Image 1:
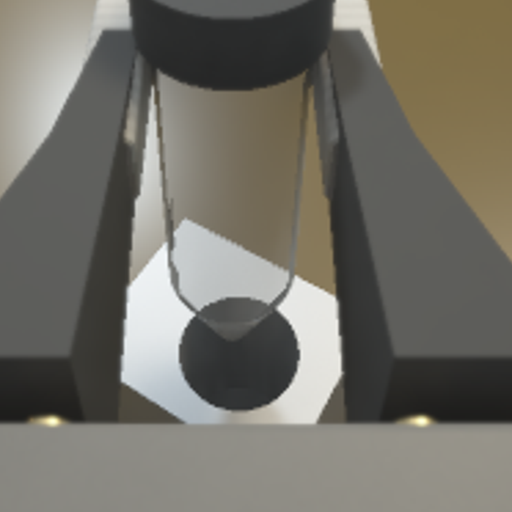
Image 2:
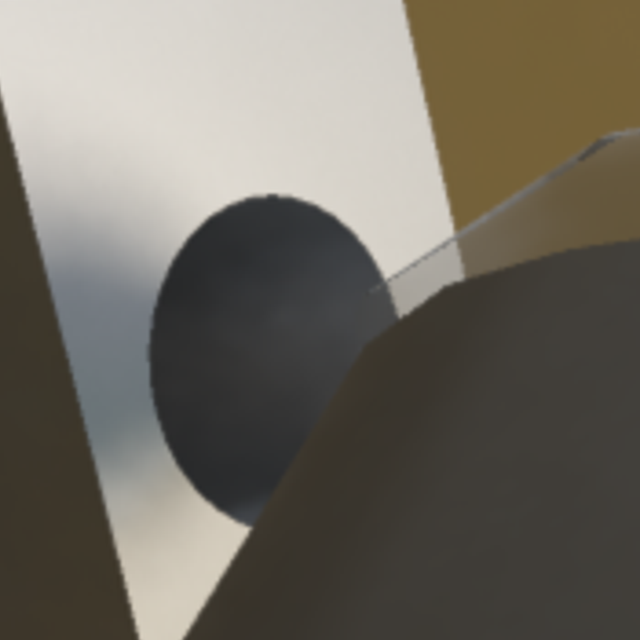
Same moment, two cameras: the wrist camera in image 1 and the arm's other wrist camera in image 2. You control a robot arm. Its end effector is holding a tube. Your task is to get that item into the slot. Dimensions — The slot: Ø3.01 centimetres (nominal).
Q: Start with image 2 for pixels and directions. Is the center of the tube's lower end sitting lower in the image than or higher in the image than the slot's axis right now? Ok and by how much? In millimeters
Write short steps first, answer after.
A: Tip at [381, 327], slot at [288, 360]
Gap along the axis ≈ 9.8 mm
Pushed straight in, it lands at [280, 342]
Its miss has a component of 19.7 px toward the top of the picture
Scale that way ≈ 11.22 px/mm
Offset = 19.7 / 11.22 = 1.8 mm
Final answer: higher, 1.8 mm
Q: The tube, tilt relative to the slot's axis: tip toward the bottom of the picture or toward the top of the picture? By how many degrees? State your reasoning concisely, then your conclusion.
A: Tip at [381, 327]
10 mm back along its center line: [486, 313]
If it were straight, that would be at [486, 313]
The difference has a component of 0.0 px toward the bottom of the picture
At about 11.41 px/mm, that's 0.0 / 11.41 = 0.0 mm
Its tail end leans asin(0.0 / 10) = 0° that way
Final answer: 0 degrees
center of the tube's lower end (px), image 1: [231, 327]
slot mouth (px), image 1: [239, 350]
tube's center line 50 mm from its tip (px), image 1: [231, 194]
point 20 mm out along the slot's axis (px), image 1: [239, 306]
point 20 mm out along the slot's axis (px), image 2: [495, 332]
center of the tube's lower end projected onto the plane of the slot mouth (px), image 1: [231, 348]
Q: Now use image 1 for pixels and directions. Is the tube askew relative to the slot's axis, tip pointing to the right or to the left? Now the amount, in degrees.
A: 0 degrees
